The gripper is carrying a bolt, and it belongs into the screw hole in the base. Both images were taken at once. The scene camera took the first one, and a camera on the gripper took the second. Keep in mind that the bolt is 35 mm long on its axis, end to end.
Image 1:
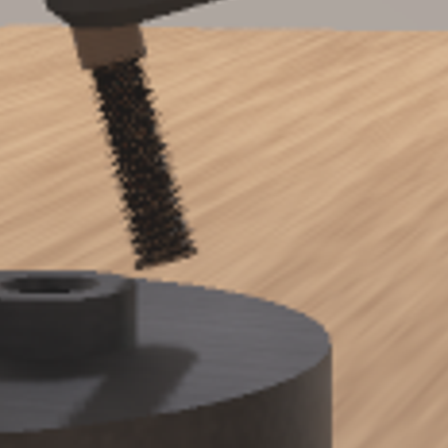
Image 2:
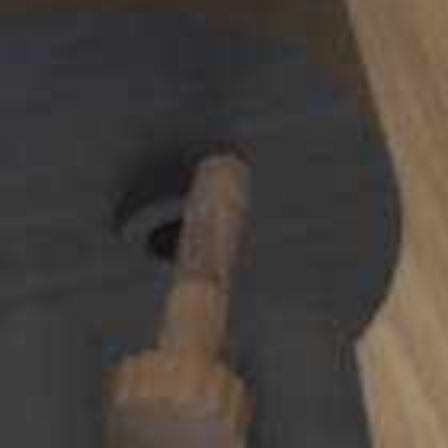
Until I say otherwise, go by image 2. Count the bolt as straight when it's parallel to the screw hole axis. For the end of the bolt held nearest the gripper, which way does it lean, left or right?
left

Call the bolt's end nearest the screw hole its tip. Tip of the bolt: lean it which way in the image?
Left

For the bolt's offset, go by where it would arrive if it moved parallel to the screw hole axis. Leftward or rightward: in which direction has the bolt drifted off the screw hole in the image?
Rightward

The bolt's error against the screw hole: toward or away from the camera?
Toward

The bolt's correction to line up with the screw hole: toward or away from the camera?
Away

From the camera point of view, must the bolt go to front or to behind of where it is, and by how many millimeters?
To behind, 10 mm

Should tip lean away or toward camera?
away
